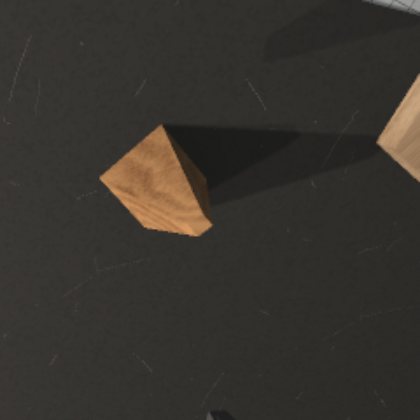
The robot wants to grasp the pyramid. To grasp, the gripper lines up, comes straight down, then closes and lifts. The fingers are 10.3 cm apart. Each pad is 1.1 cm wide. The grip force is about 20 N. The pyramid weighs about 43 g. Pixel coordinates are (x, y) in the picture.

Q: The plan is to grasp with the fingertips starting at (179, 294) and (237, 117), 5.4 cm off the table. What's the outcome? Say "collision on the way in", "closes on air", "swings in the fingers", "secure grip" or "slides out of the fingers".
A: slides out of the fingers
